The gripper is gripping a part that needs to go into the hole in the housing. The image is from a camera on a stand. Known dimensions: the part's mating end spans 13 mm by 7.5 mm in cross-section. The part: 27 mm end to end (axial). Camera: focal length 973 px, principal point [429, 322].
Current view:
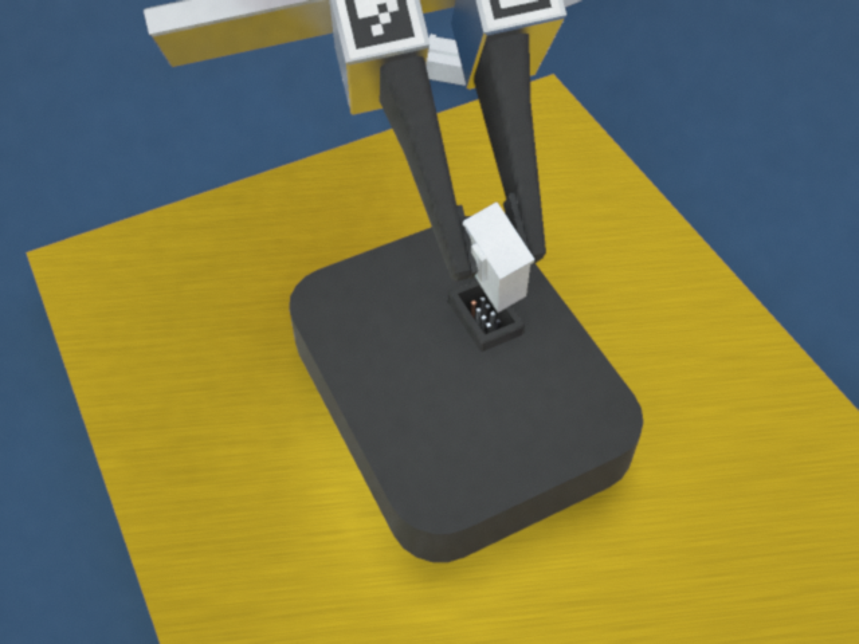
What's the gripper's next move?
Swing the part's rear end 22° away from the viewer, pivoting on its tip. Turn it 3° clockwise, as seen from its rear end. Shift the part 2.1 mm to the left and 1.4 mm toward the viewer. Then slide it straight in.
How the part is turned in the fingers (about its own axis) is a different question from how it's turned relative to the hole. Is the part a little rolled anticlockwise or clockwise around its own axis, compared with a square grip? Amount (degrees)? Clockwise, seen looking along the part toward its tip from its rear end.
16° anticlockwise
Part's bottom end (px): [497, 281]
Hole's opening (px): [486, 307]
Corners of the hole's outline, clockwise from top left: [457, 293], [487, 281], [515, 322], [484, 335]
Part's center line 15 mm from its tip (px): [497, 260]
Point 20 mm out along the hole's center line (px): [490, 252]
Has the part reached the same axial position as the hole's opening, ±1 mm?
No
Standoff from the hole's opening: 8.4 mm
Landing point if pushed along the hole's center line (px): [495, 304]
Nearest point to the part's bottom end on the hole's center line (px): [487, 285]
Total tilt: 22°
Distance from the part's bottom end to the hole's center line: 2.5 mm
